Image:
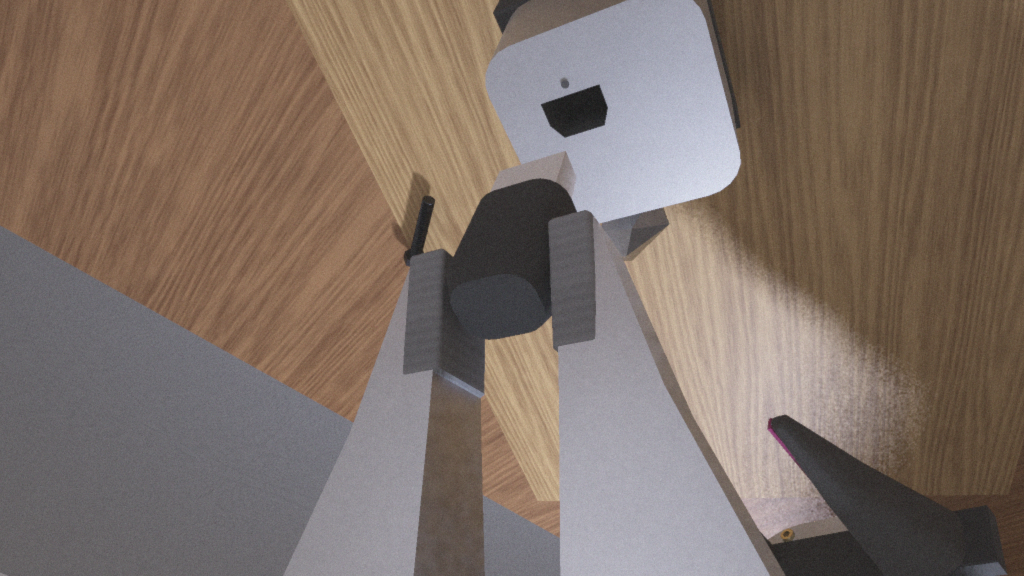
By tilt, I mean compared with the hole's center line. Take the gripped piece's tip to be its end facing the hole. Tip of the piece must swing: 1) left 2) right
1
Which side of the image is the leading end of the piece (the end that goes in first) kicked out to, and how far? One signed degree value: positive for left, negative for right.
-2.6°
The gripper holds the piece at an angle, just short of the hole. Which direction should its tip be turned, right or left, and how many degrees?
Left, 2.6 degrees
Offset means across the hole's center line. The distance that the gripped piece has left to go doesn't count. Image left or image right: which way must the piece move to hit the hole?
Image right
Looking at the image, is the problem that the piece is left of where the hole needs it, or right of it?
It's left of it.
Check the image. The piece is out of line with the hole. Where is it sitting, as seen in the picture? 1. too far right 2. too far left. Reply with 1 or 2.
2
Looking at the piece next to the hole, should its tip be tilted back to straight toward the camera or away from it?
Its tip should be tilted back toward the camera.
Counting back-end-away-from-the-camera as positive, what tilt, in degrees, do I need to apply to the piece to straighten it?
4.0 degrees
